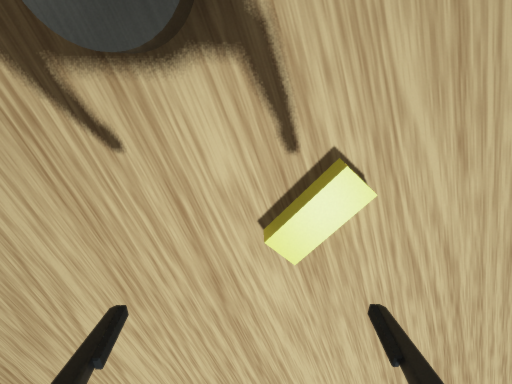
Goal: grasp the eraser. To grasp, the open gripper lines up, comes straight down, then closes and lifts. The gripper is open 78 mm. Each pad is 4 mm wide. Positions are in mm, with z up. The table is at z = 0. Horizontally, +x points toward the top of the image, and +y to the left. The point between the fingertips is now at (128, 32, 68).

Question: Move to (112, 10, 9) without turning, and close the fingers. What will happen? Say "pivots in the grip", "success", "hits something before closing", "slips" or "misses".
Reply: slips

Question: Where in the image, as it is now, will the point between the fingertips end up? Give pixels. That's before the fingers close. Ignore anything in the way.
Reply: (291, 243)

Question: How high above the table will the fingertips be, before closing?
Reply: 9 mm
